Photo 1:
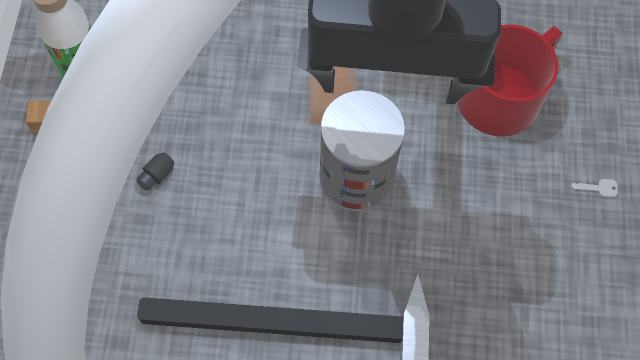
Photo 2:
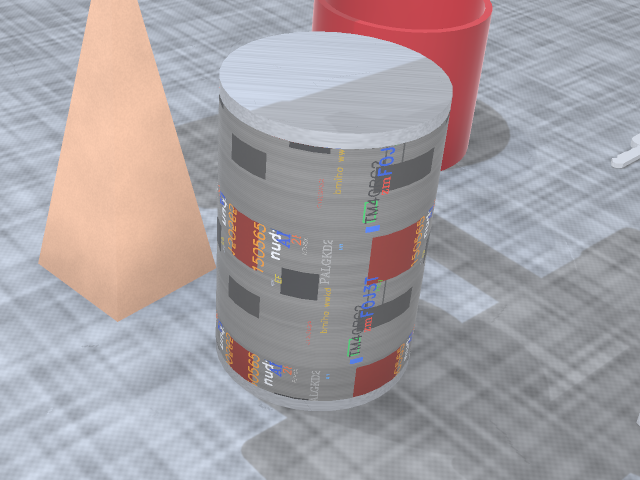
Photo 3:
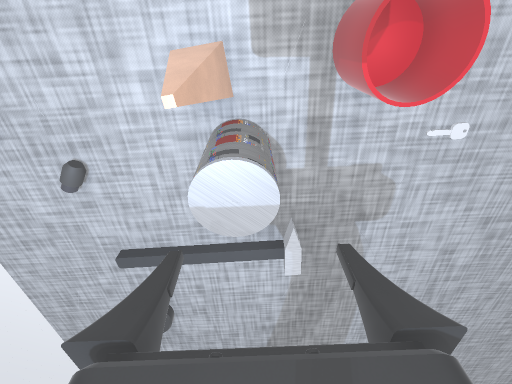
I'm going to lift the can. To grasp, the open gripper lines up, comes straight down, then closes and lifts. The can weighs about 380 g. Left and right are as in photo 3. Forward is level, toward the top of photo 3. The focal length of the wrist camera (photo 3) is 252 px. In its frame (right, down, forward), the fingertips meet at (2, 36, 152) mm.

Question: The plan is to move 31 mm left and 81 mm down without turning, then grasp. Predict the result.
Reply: A finger hits the can on the way in.
